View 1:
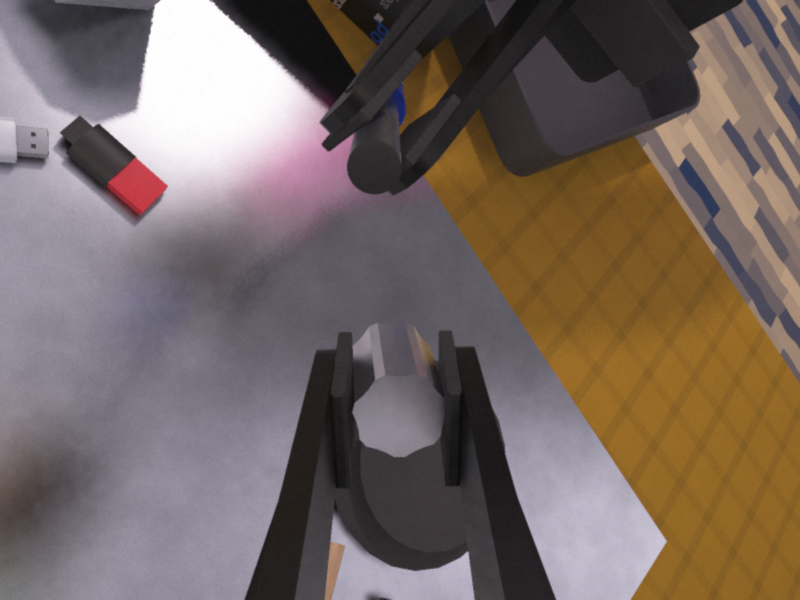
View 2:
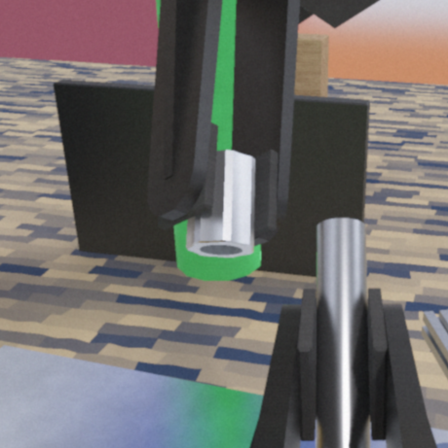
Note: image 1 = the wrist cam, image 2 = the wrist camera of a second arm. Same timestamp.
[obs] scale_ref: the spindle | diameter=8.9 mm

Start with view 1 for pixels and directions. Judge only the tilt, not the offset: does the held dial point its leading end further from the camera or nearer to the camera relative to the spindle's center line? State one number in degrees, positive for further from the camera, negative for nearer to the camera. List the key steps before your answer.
If it were straight, the held dial would be seen about 30° from end-on
It's seen about 26° from end-on
Its tail end leans 30 - 26 = 4° nearer to the camera, so its leading end points further from the camera
So: 4
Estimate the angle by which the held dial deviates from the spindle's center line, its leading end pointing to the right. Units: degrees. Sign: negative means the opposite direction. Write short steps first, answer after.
Leading end at (390, 357)
20 mm back along its center line: (400, 415)
If it were straight, that would be at (390, 423)
The difference has a component of 9.7 px to the right
At about 6.57 px/mm, that's 9.7 / 6.57 = 1.5 mm
Its tail end leans asin(1.5 / 20) = 4° that way, so its leading end points to the left
So: -4
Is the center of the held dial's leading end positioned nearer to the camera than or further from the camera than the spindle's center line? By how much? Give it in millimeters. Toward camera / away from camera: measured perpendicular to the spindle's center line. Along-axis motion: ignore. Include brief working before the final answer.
View 1: leading end at (390, 357), spindle at (374, 167)
View 2: leading end at (221, 250), spindle at (341, 227)
Let g be the gap along the axis, d the offset away from view 1's camera, and s the offset to the right in view 1
s ≈ 3.6 mm
In view 1 it looks 33.0 mm out along the axis: 0.24 g + 0.97 d - 0.06 s = 33.0
In view 2 it looks -4.7 mm out along the axis: 0.93 g - 0.27 d + 0.26 s = -4.7
Solving: g = 3.6 mm, d = 33.3 mm
So: Further, 33.3 mm
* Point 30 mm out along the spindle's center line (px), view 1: (369, 227)
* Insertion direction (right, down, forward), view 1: [-0.01, -0.42, 0.91]
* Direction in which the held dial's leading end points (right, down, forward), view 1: [-0.09, -0.36, 0.93]
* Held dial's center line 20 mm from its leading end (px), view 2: (223, 163)
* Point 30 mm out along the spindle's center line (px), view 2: (340, 86)
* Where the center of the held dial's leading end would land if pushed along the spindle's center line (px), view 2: (220, 265)
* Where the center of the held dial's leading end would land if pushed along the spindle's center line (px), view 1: (390, 348)
